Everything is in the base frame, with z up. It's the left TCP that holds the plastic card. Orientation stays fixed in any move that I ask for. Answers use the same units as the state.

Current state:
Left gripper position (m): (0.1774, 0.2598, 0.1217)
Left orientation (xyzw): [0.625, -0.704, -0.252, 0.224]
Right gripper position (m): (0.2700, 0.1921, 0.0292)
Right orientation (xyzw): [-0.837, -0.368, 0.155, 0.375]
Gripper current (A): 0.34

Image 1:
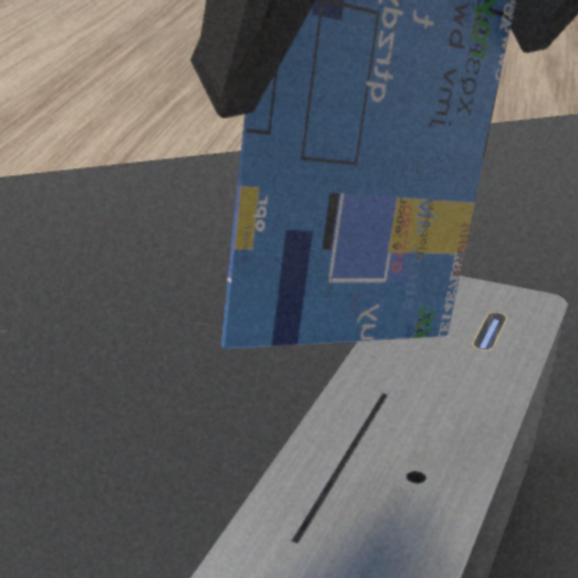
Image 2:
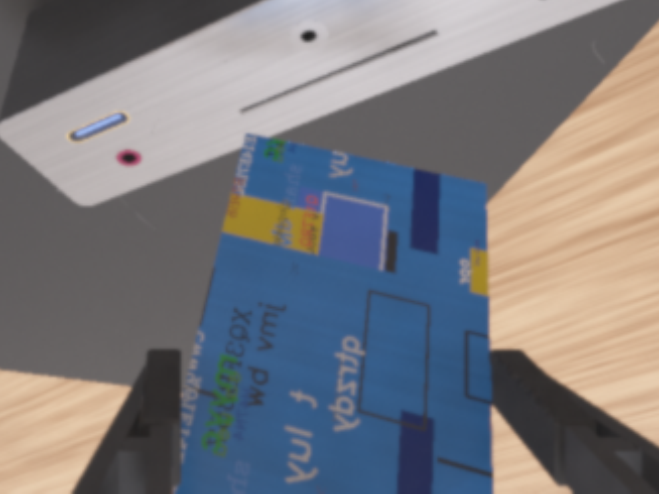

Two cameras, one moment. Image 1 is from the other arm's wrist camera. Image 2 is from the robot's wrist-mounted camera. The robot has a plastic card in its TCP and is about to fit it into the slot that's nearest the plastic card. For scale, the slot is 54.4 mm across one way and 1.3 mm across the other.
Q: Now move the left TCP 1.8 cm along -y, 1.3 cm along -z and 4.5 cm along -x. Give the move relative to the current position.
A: (-0.0450, -0.0180, -0.0130)
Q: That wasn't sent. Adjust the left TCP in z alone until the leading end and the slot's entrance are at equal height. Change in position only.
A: (0.0000, 0.0000, -0.0275)
